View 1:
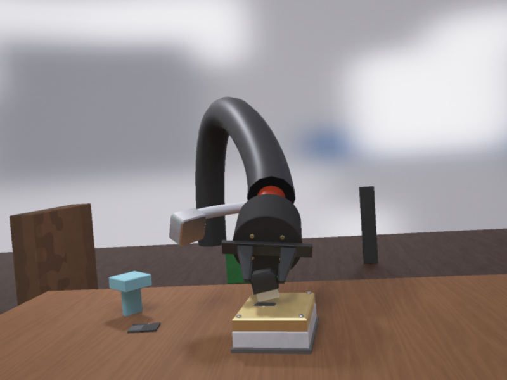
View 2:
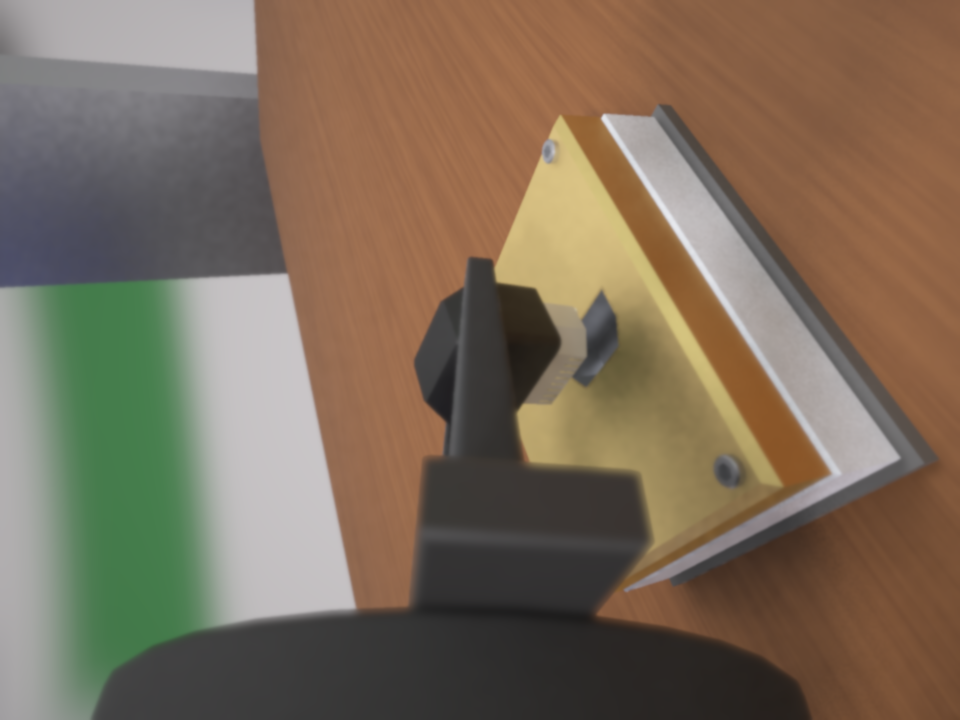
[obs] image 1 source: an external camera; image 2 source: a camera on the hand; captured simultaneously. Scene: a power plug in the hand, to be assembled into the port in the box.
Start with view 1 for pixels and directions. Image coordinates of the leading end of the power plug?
[268, 297]
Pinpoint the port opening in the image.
[265, 304]
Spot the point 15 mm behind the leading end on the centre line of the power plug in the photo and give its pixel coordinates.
[265, 284]
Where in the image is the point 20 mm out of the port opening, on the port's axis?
[263, 284]
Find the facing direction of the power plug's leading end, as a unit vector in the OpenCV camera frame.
[0.25, 0.96, 0.11]
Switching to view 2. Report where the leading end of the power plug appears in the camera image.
[559, 361]
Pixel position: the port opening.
[590, 344]
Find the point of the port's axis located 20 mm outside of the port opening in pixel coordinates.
[505, 354]
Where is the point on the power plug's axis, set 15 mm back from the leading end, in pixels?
[497, 357]
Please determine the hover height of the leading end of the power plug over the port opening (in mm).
6.2 mm
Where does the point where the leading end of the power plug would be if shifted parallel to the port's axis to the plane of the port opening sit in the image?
[584, 358]
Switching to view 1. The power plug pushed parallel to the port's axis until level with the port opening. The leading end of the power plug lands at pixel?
[269, 303]
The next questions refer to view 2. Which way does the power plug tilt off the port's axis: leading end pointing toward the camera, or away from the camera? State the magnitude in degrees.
away, 6°
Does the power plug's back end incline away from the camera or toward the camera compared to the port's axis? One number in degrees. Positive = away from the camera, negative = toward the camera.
-6
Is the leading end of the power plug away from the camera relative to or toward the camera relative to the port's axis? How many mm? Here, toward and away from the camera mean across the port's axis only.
away, 3.1 mm
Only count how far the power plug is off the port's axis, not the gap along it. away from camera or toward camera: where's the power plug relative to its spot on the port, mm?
away from camera, 3.1 mm
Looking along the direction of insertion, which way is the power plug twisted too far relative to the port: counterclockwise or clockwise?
counterclockwise
